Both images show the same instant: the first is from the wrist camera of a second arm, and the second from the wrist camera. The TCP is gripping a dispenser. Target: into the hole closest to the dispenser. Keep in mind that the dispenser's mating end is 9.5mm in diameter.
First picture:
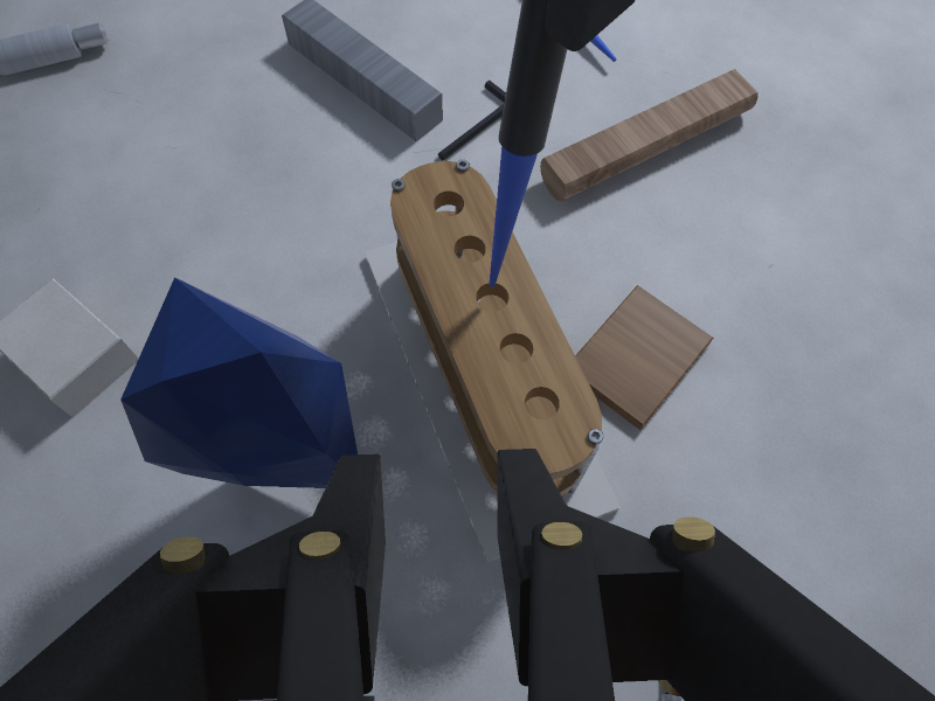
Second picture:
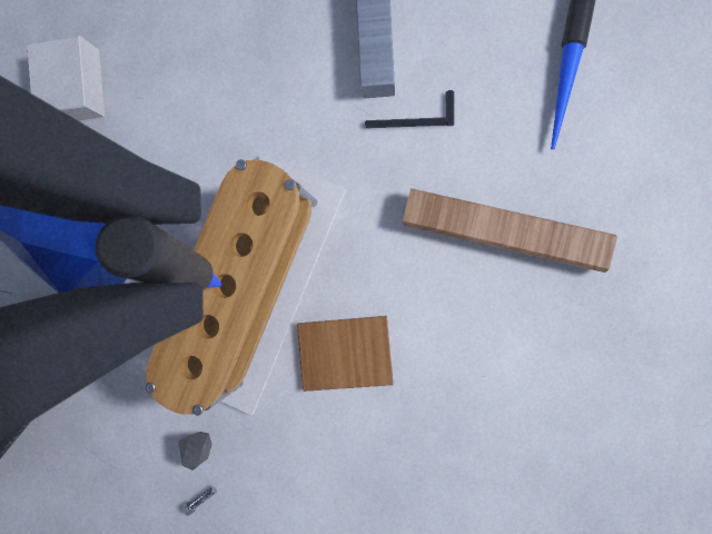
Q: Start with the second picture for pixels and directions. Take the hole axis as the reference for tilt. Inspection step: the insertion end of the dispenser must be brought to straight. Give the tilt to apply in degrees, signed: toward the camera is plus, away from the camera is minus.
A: 13°
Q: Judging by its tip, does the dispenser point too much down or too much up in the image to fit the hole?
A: down
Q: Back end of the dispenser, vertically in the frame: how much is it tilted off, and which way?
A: 4°, up
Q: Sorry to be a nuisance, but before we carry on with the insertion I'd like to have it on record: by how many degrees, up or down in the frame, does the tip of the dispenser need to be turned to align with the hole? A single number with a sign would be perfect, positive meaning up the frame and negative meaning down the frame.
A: +4°
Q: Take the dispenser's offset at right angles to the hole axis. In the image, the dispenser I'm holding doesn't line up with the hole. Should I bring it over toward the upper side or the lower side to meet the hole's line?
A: lower
